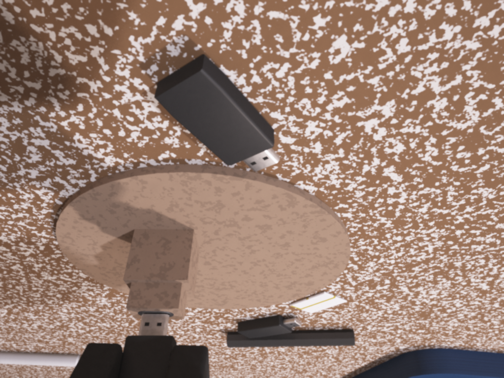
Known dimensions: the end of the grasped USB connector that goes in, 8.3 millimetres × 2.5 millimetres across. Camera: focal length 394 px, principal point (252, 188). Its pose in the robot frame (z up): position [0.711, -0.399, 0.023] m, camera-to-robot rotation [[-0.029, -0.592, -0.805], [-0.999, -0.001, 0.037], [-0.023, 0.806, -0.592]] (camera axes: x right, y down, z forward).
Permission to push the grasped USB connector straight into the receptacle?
Yes. It's lined up and straight, so push it straight in.
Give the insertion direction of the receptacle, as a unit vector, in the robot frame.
[0.00, 0.00, -1.00]
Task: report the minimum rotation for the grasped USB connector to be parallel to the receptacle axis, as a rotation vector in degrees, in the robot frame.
[-1, -2, 0]
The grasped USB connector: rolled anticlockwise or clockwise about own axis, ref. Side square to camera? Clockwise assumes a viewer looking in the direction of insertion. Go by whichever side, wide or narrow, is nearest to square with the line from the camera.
Anticlockwise
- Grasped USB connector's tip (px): (155, 314)
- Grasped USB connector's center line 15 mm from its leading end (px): (147, 367)
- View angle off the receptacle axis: 72.1°
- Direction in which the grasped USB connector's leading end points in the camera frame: [0.00, -0.79, 0.61]
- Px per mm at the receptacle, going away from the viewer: 1.1
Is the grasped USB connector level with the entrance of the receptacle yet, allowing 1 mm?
Yes
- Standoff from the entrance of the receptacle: 0.02 cm
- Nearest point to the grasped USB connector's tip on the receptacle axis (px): (155, 314)
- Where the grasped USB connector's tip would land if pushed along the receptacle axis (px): (155, 313)
